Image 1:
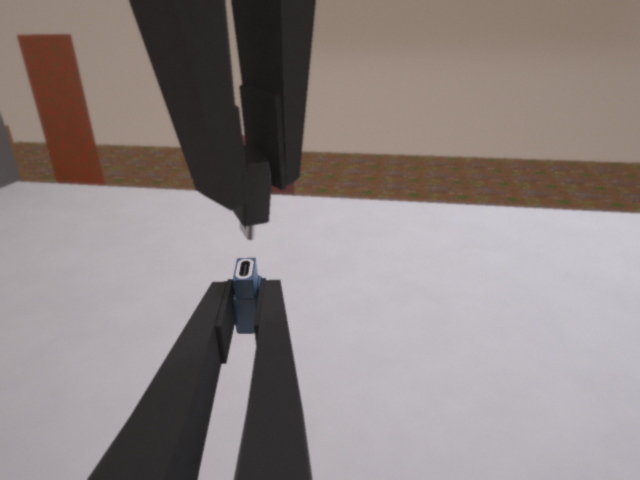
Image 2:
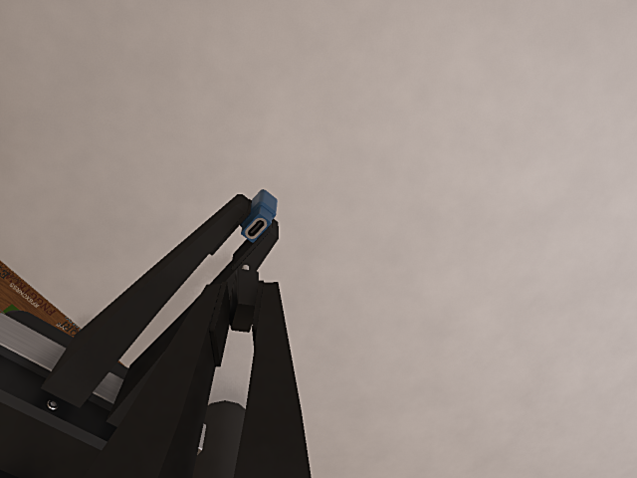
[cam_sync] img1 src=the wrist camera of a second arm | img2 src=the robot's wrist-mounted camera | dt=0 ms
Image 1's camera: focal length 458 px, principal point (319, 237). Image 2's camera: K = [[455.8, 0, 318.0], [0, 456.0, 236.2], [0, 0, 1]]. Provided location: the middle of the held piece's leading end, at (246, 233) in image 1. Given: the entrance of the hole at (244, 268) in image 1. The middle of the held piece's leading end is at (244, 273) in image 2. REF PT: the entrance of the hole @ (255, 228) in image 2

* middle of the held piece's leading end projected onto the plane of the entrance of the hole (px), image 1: (253, 285)

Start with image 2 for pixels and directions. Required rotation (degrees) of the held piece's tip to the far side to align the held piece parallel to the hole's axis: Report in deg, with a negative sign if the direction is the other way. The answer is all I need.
3

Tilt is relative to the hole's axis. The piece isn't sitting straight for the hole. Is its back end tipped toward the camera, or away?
Away

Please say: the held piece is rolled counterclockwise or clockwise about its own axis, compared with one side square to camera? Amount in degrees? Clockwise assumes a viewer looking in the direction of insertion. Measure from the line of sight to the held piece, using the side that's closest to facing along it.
clockwise, 12 degrees
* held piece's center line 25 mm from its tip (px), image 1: (249, 155)
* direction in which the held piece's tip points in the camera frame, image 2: [-0.13, -0.53, 0.84]
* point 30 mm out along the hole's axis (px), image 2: (248, 266)

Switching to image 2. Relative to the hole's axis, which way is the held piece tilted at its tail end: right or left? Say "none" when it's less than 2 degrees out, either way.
right

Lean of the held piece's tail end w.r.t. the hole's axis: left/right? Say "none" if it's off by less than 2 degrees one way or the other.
right

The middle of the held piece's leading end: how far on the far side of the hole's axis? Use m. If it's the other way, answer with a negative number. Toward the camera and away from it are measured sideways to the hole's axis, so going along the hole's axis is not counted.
0.0099

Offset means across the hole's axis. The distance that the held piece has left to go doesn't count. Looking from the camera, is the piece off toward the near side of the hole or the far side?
Far side
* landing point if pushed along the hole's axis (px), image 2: (249, 248)
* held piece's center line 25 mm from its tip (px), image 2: (243, 317)
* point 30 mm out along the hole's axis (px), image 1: (234, 189)

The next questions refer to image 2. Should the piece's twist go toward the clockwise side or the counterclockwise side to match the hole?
clockwise

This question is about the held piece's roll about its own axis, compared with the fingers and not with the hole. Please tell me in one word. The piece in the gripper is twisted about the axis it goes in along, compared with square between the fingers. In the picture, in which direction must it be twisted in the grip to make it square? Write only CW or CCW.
CCW

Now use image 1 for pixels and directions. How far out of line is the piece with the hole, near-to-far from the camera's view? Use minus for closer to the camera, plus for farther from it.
-9.7 mm

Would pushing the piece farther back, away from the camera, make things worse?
No

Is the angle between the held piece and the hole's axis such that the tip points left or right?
left

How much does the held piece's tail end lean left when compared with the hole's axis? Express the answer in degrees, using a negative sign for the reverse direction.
-7
